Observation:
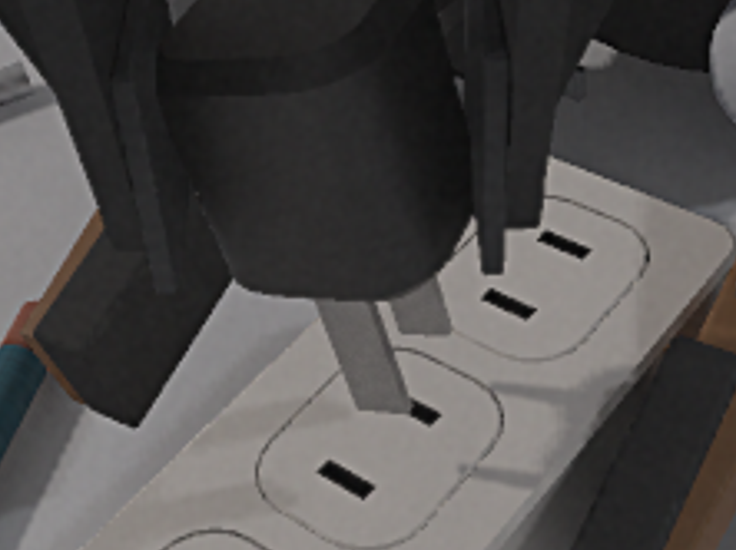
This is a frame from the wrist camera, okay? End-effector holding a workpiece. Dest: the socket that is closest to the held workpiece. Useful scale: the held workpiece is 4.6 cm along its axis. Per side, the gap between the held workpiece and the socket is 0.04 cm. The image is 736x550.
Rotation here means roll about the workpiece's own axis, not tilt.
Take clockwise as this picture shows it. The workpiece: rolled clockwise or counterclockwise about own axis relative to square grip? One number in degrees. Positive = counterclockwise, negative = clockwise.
-25
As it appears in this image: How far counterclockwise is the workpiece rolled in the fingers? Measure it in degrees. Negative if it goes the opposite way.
-25
